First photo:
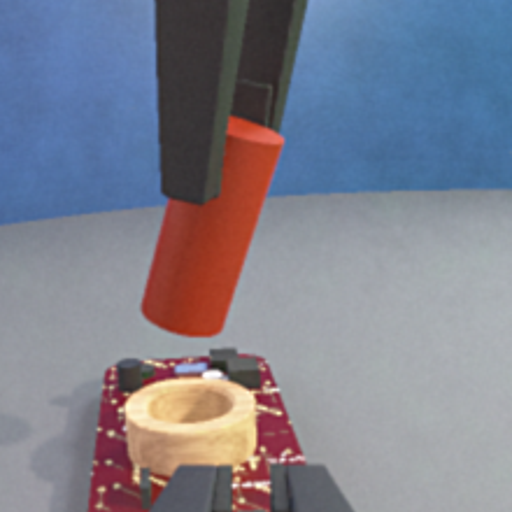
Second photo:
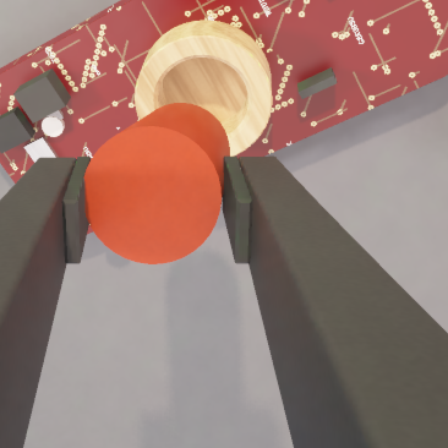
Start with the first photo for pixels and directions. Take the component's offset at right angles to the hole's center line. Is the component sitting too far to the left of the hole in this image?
Yes
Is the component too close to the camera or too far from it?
Too far
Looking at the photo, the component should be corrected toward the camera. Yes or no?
Yes
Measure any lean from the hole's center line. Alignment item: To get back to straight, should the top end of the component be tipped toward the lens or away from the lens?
The top end should be tipped 9.0° away from the lens.
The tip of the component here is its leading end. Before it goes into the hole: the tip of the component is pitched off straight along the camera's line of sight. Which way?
Away from the lens
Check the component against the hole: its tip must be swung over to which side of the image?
Right
